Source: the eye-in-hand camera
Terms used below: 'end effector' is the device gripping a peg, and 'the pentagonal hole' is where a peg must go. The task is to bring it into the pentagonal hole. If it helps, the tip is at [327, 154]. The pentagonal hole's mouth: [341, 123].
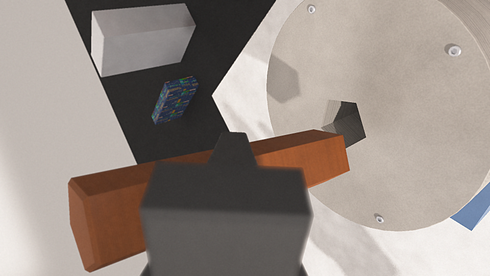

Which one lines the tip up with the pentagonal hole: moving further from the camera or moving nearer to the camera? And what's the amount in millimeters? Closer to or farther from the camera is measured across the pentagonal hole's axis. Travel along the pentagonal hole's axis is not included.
11 mm further

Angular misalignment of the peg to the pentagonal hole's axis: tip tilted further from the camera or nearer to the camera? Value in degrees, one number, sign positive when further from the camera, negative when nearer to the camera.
8.9

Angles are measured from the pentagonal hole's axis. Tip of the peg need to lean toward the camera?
Yes

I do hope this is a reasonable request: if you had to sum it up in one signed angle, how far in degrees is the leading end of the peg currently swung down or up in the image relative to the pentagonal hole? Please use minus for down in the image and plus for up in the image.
-6.7°

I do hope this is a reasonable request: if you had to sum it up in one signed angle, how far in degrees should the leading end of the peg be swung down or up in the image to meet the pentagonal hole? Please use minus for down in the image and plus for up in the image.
+6.7°

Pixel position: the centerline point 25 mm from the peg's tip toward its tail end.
[294, 164]

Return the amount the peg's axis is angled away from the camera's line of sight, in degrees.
36.9

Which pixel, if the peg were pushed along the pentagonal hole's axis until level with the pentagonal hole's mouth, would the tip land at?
[365, 135]

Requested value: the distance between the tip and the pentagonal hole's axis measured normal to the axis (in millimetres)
16
